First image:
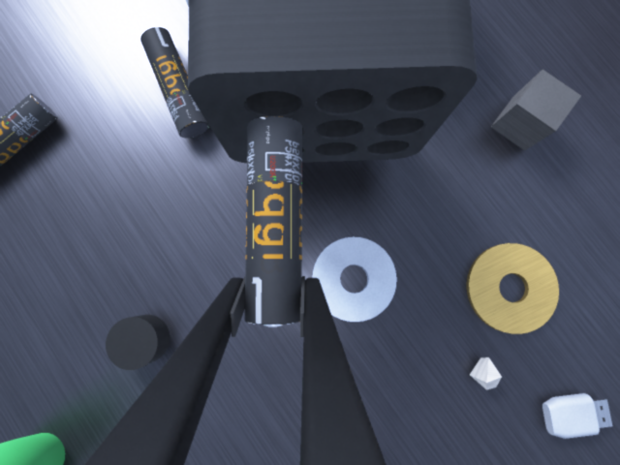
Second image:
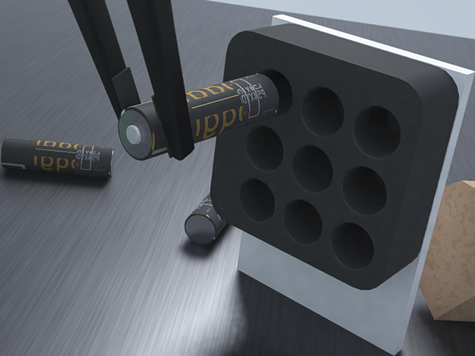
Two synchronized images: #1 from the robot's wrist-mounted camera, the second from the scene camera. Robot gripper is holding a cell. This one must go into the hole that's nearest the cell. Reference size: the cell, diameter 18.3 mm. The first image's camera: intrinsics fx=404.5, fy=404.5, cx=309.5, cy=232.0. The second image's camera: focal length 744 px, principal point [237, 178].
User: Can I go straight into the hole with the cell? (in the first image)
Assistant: Yes. It's lined up and straight, so slide it straight in.
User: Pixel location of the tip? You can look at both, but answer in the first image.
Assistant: [275, 125]
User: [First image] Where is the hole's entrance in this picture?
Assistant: [274, 105]
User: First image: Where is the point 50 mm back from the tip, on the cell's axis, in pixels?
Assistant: [273, 274]
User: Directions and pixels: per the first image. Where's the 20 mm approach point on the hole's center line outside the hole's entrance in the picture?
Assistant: [275, 162]
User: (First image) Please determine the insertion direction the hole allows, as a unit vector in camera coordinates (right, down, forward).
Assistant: [-0.03, -0.99, 0.13]
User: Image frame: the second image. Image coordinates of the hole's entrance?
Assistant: [272, 94]
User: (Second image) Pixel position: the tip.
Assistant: [261, 96]
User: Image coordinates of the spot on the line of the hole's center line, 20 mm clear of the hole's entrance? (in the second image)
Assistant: [240, 103]
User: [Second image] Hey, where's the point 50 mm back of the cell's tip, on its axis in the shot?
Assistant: [168, 124]
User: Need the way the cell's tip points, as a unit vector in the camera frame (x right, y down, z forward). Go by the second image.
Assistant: [0.66, -0.27, 0.70]
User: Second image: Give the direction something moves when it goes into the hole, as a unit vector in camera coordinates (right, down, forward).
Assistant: [0.64, -0.25, 0.73]
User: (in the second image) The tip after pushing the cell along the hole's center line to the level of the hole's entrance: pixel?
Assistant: [272, 93]
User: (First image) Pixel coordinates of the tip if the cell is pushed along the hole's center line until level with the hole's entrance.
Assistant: [274, 105]
